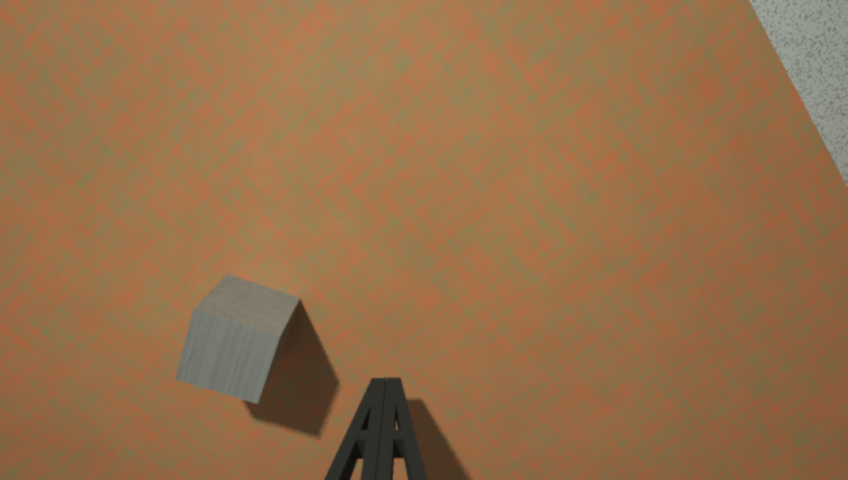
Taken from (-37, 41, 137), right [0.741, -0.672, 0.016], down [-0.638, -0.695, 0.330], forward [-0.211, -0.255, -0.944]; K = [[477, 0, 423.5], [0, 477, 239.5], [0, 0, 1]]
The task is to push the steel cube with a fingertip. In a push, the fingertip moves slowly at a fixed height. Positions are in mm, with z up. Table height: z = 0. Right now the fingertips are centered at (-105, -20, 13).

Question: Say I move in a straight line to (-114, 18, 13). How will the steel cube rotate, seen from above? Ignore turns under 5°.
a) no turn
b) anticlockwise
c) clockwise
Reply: b
